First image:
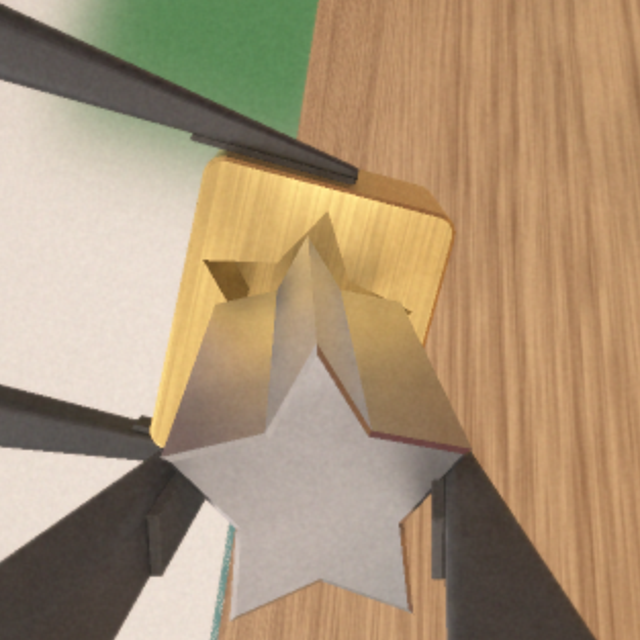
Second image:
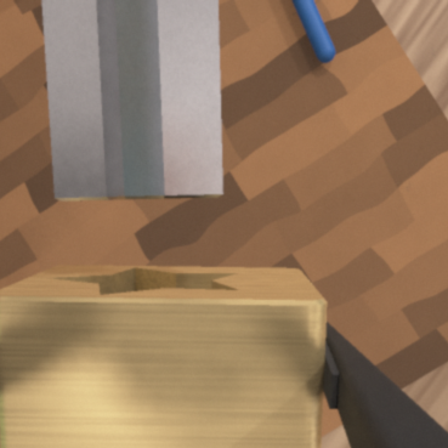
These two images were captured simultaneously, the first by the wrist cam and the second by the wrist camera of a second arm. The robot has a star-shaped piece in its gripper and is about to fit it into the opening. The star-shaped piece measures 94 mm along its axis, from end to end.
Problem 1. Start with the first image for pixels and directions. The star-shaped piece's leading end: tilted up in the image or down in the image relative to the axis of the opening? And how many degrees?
Down, 1.9°
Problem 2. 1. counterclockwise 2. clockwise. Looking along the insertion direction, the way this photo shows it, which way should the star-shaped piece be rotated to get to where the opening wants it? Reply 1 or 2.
2
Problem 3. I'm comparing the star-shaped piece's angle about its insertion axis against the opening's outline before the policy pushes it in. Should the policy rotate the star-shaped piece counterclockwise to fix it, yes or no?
No.
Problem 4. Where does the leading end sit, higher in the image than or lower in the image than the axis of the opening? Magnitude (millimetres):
Higher, 1.7 mm
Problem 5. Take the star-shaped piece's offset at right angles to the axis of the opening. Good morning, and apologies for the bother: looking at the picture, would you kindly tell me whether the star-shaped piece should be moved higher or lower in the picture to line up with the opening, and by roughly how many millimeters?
Lower, by 1.7 mm
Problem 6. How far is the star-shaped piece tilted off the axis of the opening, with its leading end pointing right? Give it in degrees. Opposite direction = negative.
-1.2
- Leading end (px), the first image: x=309, y=331
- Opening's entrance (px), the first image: x=301, y=319
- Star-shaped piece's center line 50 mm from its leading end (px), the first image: x=313, y=400
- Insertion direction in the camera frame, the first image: [-0.10, -0.33, 0.94]
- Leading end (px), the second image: x=143, y=199
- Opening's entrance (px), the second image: x=153, y=279
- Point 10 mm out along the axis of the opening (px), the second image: x=152, y=234
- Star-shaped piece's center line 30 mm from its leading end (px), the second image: x=137, y=55
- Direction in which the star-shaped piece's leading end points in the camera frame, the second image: [0.02, 0.99, 0.16]
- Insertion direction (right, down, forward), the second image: [-0.01, 0.98, 0.17]
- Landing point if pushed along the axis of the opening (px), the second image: x=144, y=278
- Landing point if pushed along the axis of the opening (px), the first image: x=310, y=311
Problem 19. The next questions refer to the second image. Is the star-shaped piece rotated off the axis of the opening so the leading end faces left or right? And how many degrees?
Right, 2.0°
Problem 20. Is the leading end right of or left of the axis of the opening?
Left
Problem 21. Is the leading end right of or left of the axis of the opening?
Left
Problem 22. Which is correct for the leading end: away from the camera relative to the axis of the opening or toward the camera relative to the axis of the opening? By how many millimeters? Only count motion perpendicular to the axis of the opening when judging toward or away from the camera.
Away, 1.6 mm
